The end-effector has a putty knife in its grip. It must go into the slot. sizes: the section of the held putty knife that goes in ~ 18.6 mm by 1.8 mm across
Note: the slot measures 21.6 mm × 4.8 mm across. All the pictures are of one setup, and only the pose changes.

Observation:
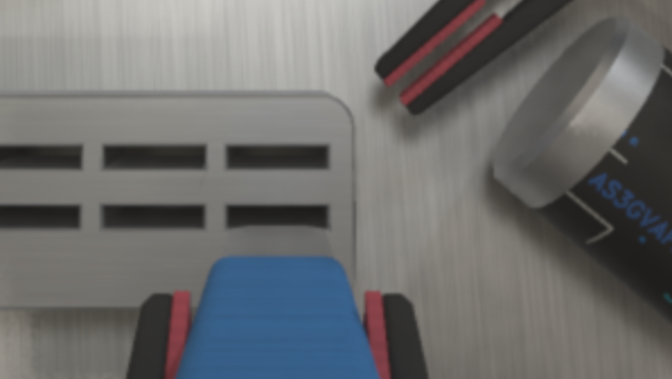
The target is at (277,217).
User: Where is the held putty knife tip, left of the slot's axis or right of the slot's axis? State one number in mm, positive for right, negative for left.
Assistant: 0.0
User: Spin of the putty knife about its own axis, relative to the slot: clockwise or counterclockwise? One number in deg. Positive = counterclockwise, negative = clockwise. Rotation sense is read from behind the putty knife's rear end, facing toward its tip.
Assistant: 0.0
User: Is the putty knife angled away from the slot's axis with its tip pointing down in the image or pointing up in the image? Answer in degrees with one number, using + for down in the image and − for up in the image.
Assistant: 0.0
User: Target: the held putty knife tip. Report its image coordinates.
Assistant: (277,227)
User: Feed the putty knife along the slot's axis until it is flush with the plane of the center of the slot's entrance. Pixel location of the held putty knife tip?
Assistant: (277,217)
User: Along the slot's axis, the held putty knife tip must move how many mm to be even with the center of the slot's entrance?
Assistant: Can't tell exactly from nearly end-on: roughly 0 to 23 mm. A side view would settle it.

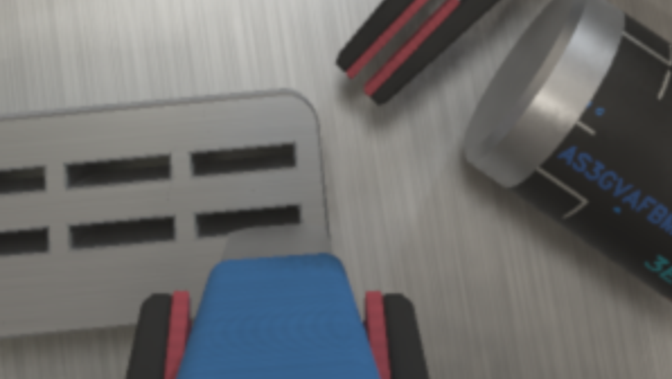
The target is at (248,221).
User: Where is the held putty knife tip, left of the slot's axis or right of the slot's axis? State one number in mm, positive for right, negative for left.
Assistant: +6.0
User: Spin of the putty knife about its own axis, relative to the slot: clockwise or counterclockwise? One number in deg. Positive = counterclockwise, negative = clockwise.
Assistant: -1.0
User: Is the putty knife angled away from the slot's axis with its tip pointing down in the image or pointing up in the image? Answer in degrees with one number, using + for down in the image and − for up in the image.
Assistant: 0.0
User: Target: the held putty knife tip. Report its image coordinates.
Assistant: (277,227)
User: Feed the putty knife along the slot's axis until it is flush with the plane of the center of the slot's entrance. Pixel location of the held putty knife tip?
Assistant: (277,220)
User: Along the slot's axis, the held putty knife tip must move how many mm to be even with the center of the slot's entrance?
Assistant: Can't tell exactly from nearly end-on: roughly 0 to 19 mm. A side view would settle it.

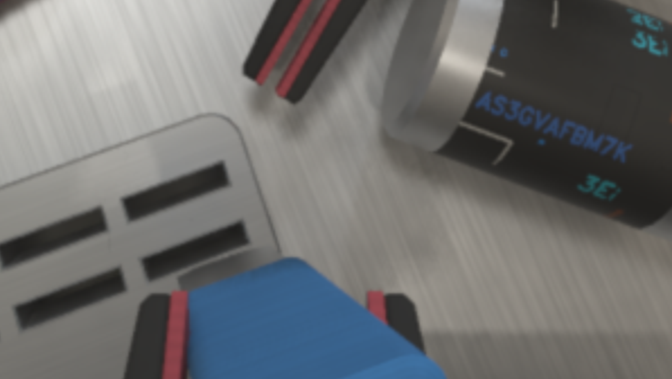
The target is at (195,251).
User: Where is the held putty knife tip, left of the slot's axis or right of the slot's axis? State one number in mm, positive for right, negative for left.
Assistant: +5.0
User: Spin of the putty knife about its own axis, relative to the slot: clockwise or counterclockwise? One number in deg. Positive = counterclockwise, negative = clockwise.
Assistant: -1.8
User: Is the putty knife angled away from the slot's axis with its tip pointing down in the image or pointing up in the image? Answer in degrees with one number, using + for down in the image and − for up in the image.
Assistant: +0.4
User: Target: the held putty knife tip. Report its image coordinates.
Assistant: (222,260)
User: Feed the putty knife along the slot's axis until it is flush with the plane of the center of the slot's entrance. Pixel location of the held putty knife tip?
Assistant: (220,256)
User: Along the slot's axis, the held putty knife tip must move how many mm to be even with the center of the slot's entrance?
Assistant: Can't tell exactly from nearly end-on: roughly 0 to 17 mm. A side view would settle it.

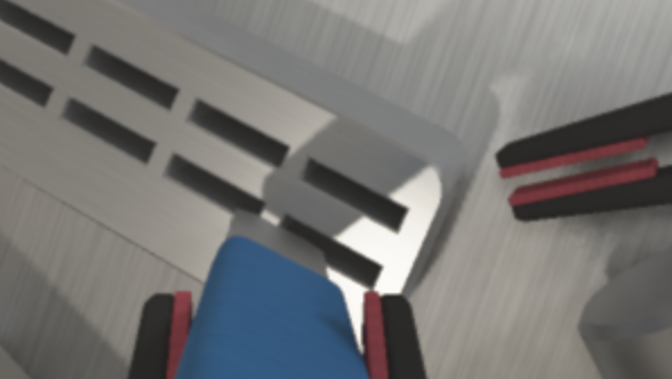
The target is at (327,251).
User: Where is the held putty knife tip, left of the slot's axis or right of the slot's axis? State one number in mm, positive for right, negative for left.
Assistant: -9.6
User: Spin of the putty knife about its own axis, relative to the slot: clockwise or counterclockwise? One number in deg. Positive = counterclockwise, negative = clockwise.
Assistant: -1.0
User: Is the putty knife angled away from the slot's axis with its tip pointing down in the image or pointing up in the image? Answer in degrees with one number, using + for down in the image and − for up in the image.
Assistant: +4.8
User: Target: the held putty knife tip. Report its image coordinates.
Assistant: (277,227)
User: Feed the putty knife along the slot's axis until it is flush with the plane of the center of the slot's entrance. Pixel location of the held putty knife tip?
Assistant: (281,224)
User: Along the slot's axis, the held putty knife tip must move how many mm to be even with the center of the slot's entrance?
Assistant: 2.8 mm

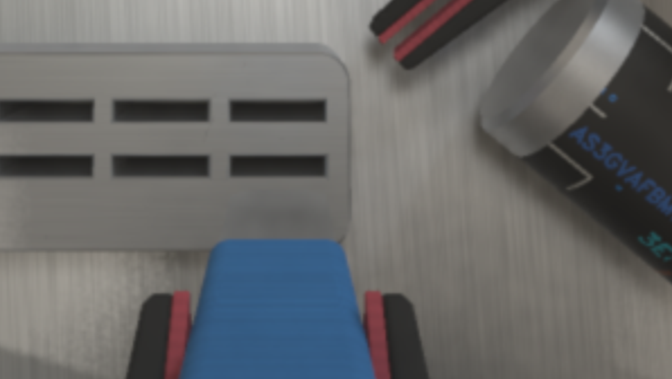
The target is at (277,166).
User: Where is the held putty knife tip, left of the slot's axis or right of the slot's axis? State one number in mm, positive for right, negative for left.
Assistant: +0.1
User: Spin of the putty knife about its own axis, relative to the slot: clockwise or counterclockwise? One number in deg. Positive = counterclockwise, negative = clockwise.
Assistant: 0.0
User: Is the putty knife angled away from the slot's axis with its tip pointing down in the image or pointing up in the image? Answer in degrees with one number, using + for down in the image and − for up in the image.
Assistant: -0.1
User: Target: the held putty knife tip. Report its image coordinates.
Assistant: (278,192)
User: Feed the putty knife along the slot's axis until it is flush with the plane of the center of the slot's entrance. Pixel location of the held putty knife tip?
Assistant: (277,167)
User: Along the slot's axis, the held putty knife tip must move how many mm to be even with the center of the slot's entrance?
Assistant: Can't tell exactly from nearly end-on: roughly 10 to 38 mm. A side view would settle it.

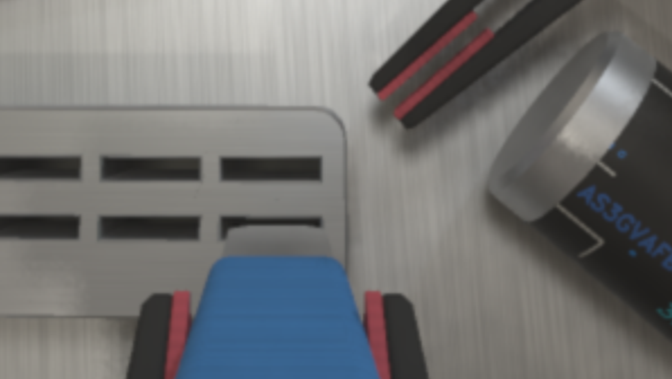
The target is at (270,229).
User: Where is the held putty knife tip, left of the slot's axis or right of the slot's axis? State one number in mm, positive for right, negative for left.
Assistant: +2.5
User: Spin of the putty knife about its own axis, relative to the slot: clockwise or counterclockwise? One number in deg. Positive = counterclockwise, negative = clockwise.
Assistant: 0.0
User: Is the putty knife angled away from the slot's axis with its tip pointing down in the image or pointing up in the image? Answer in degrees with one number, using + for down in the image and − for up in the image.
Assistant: -1.6
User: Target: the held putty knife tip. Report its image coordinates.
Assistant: (277,227)
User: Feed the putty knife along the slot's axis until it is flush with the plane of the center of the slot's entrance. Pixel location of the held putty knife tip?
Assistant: (282,217)
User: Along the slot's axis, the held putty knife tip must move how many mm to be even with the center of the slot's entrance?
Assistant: Can't tell exactly from nearly end-on: roughly 1 to 27 mm. A side view would settle it.
